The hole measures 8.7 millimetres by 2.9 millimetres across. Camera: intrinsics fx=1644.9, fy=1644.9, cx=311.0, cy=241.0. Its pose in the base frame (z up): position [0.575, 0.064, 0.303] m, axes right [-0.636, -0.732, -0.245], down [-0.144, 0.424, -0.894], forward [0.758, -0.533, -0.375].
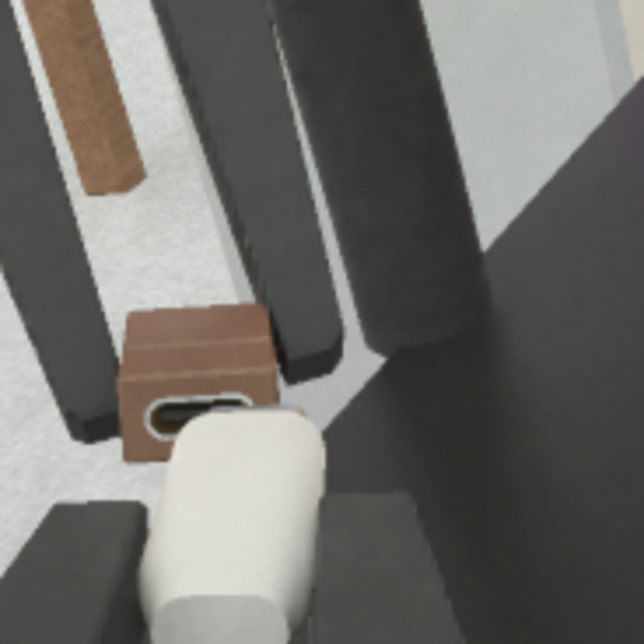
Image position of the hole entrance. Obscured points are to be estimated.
(200, 416)
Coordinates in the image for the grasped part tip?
(255, 419)
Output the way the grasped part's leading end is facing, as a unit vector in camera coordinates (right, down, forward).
[0.03, -0.26, 0.96]
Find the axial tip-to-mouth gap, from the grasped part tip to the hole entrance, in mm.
8.7
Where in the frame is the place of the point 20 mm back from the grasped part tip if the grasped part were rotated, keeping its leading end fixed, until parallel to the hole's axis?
(266, 512)
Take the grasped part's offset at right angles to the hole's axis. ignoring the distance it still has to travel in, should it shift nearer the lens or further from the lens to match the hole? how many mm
further from the lens, 2.4 mm
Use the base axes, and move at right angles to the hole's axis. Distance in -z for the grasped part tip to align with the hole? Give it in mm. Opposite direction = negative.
1.4
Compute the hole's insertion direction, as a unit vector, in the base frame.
[0.81, -0.56, -0.15]
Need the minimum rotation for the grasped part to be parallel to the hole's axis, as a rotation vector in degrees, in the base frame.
[1, 0, 6]
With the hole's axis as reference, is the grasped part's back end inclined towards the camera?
no
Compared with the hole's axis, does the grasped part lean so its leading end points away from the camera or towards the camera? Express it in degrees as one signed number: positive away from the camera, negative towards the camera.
-2
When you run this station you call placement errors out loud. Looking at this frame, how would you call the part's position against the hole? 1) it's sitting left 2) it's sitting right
2
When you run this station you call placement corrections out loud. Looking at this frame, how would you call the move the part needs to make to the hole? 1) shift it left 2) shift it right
1
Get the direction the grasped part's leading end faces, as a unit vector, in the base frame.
[0.75, -0.65, -0.13]
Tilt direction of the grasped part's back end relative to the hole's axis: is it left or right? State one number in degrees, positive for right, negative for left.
-6
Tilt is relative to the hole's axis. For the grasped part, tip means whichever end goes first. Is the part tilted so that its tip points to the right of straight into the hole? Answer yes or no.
yes
